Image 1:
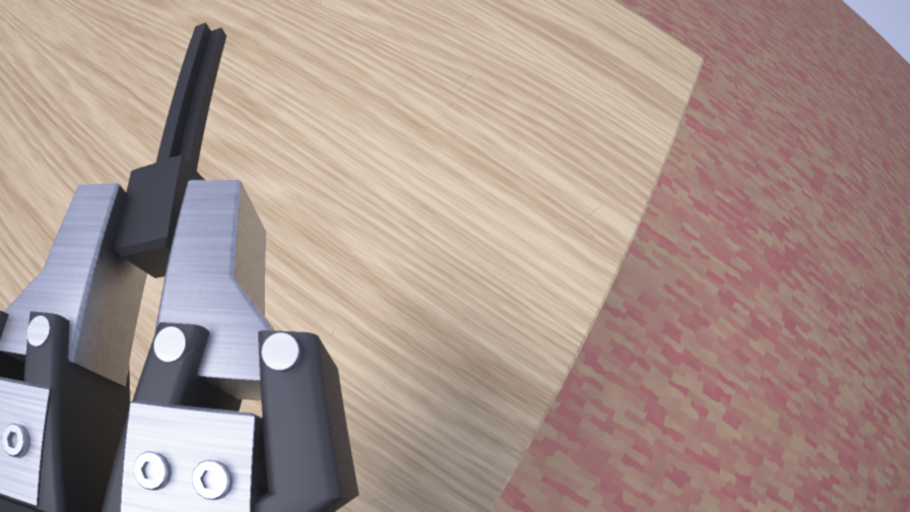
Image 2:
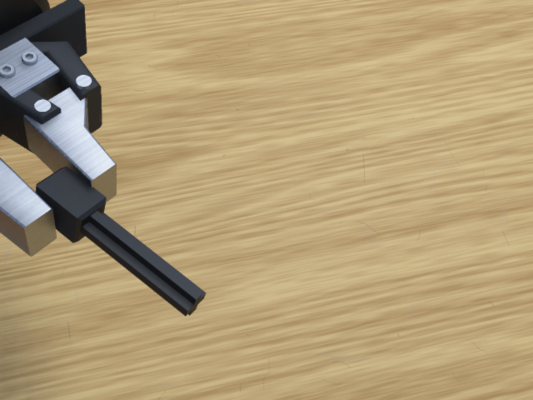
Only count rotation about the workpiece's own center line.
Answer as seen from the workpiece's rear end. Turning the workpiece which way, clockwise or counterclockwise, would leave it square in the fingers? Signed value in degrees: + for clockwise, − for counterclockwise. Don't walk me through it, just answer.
12
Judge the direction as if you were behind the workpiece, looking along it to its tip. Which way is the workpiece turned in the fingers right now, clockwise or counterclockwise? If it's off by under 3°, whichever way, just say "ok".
counterclockwise
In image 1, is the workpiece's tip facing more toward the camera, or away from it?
away
